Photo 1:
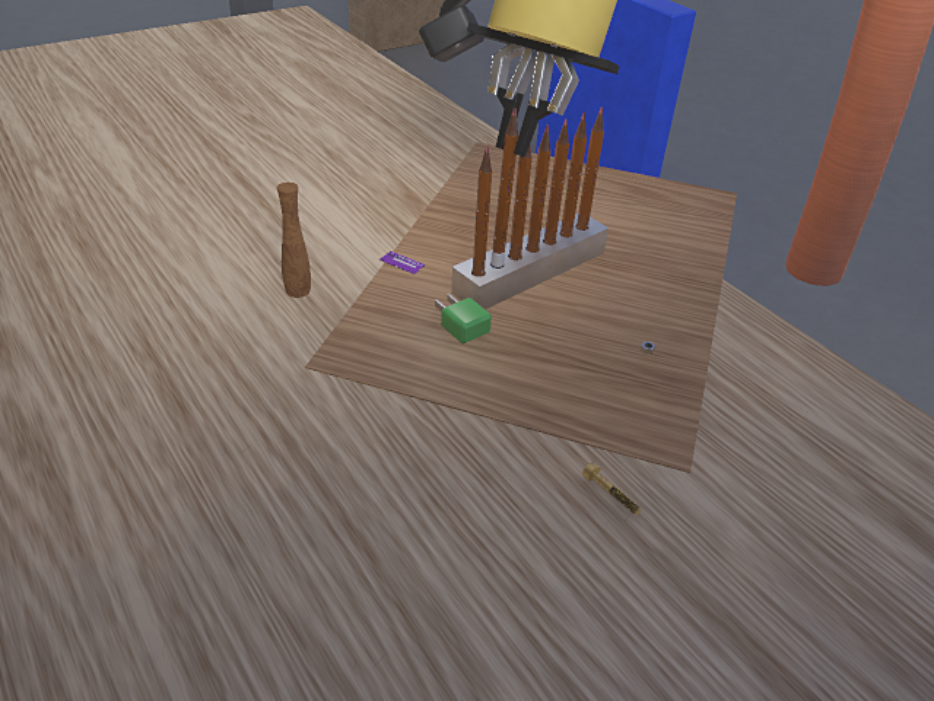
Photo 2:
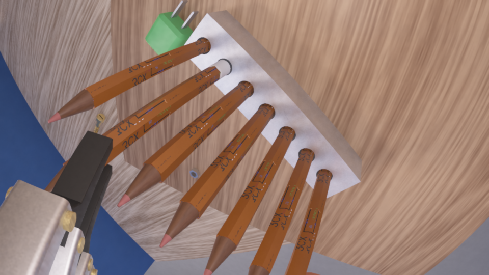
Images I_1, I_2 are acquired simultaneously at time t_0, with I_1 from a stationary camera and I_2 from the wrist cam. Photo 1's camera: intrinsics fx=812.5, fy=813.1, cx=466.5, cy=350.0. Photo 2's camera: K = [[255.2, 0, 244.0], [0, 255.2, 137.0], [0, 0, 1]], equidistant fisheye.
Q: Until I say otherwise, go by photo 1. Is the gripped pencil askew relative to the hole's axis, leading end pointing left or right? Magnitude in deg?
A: left, 1°
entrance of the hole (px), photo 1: [497, 264]
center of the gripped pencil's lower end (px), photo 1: [497, 264]
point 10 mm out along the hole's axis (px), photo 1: [497, 254]
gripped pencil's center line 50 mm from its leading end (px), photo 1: [503, 211]
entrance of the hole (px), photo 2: [224, 67]
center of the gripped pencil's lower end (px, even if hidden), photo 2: [223, 67]
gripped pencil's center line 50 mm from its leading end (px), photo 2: [177, 96]
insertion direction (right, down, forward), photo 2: [0.39, -0.49, 0.78]
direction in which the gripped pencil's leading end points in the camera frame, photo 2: [0.40, -0.51, 0.76]
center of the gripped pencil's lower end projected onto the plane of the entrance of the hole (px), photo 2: [224, 67]
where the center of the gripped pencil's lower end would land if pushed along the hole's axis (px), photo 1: [497, 264]
